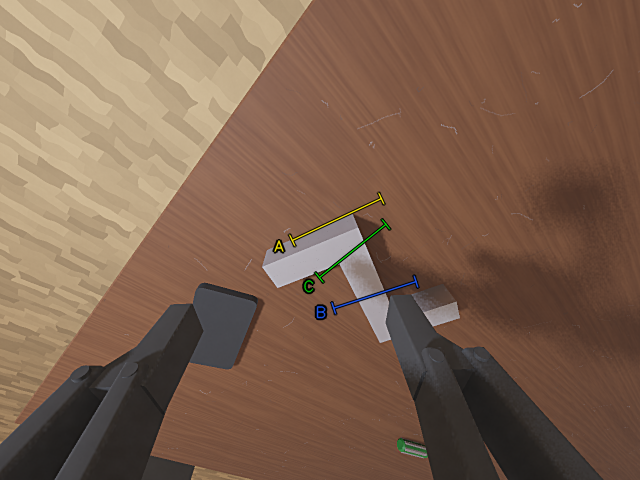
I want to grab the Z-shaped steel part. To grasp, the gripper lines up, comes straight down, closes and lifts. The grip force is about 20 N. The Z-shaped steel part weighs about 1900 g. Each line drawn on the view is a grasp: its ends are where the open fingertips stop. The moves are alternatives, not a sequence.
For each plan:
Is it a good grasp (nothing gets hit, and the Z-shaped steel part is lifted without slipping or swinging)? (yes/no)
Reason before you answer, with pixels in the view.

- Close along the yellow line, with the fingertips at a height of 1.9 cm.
Open fingertips: (292, 240) and (381, 198)
Way in: a finger hits the Z-shaped steel part at (288, 257).
Answer: no

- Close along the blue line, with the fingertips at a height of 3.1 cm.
Open fingertips: (333, 308) and (416, 281)
Way in: clear.
Between the pads: nothing. They close 0.2 cm short of it.
Answer: no
